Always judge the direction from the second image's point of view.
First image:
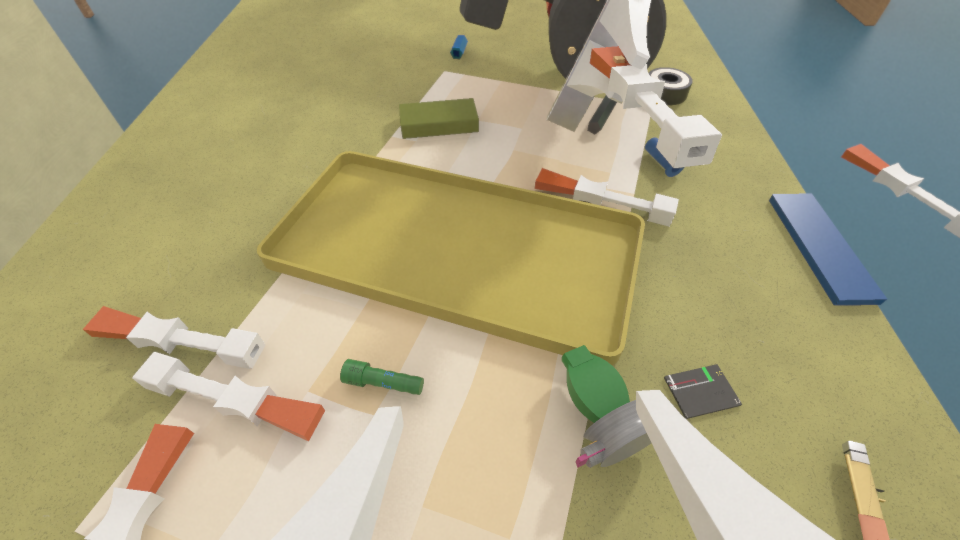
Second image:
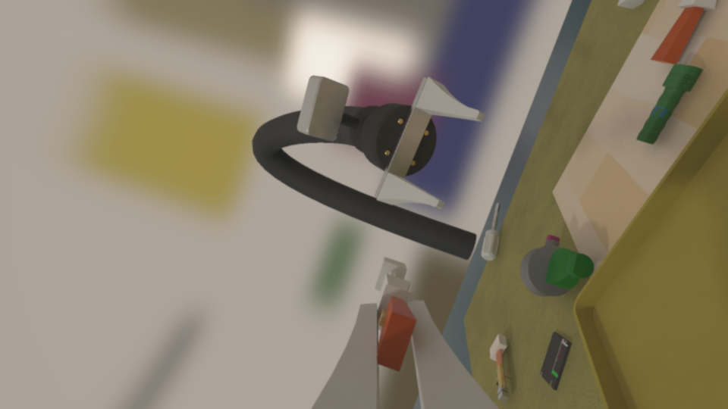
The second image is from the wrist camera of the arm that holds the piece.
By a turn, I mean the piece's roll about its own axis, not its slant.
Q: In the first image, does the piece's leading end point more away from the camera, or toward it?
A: toward
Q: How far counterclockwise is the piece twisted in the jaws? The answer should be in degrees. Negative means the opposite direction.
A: -23
